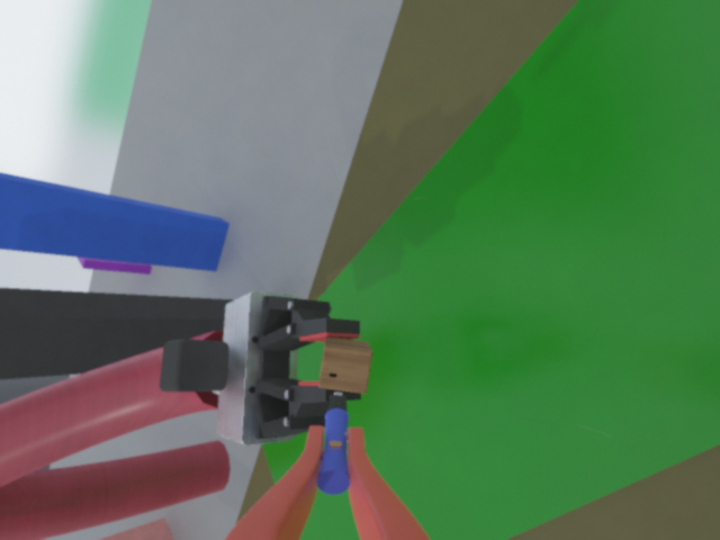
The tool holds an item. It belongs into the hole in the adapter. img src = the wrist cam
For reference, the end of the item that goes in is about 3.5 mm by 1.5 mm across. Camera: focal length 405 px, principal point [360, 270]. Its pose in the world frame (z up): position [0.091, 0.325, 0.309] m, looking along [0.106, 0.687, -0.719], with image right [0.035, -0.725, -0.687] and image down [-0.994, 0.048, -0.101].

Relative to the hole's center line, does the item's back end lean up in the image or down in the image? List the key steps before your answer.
Tip at [338, 393]
50 mm back along its center line: [335, 447]
If it were straight, that would be at [340, 441]
The difference has a component of 5.9 px down in the image
At about 3.32 px/mm, that's 5.9 / 3.32 = 1.8 mm
Its back end leans asin(1.8 / 50) = 2° that way, so its tip points up in the image
Final answer: Down
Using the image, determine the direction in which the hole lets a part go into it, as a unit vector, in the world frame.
[0.09, 0.73, -0.68]
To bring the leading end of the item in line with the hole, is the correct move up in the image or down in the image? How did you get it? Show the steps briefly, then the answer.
Tip at [338, 393], hole at [333, 375]
Gap along the axis ≈ 22.1 mm
Pushed straight in, it lands at [337, 380]
Its miss has a component of 5.5 px down in the image
Scale that way ≈ 2.09 px/mm
Offset = 5.5 / 2.09 = 2.6 mm
Final answer: Up
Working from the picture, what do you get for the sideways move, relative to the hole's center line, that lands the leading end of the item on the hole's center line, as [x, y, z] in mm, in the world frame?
[2.5, 1.5, 1.9]
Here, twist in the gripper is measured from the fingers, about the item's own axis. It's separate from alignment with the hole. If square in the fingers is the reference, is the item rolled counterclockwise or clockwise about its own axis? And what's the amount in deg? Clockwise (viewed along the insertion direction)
Can't tell exactly from this view: somewhere between 6° clockwise and 31° counterclockwise. I'd look again from closer, or from another side.
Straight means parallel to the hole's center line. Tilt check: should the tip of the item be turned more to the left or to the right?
left
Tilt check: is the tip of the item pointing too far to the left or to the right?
right
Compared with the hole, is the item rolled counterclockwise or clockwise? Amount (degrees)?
Unclear from this view: probably between 2° clockwise and 34° counterclockwise. I'd look again from closer, or from another side.
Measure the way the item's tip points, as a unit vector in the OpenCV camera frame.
[-0.04, -0.02, 1.00]
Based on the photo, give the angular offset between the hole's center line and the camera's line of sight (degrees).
13°
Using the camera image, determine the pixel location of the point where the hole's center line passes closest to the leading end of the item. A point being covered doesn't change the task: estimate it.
[332, 387]
